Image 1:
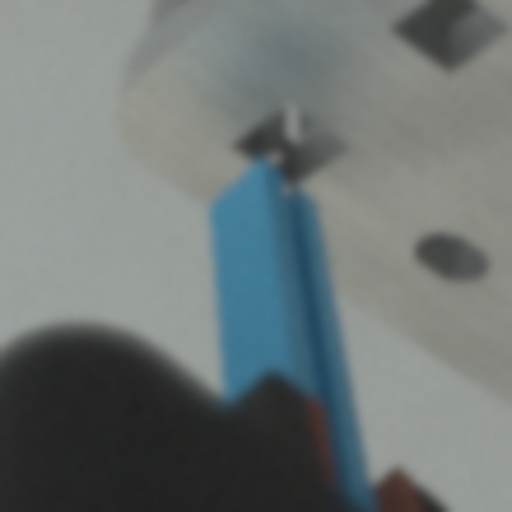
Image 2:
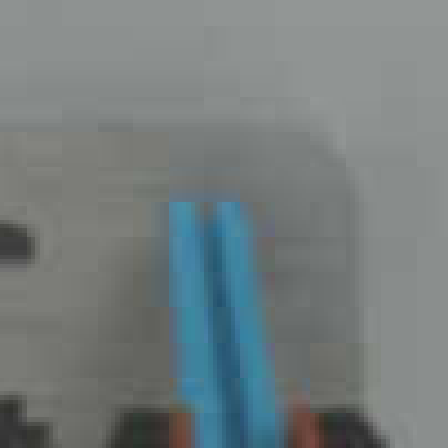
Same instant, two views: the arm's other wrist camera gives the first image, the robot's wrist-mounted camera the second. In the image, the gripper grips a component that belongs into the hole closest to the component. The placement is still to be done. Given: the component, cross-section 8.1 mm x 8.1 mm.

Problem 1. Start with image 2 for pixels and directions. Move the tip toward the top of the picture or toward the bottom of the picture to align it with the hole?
Down
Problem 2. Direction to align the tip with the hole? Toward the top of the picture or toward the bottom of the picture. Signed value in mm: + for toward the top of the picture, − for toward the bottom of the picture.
-3.5
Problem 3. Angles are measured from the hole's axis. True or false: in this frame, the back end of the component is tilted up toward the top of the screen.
False
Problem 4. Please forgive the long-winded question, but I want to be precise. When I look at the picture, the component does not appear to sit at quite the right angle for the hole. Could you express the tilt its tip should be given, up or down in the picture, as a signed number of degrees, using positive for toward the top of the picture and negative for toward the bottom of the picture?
-18°
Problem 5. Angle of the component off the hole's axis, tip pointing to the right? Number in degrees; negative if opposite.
-7
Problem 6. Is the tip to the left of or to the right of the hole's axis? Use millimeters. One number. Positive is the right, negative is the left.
0.3
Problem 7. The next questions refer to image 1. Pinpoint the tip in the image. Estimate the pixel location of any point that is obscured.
(262, 201)
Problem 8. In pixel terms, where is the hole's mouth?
(290, 146)
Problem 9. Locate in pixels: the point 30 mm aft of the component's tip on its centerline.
(284, 361)
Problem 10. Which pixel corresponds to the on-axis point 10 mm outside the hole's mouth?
(285, 214)
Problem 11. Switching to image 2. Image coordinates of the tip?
(204, 228)
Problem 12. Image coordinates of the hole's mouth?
(204, 246)
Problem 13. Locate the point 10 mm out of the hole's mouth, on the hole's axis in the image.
(199, 266)
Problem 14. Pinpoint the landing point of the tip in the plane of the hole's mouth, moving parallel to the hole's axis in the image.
(207, 218)
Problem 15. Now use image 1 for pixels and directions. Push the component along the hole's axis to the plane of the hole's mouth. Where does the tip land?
(266, 160)
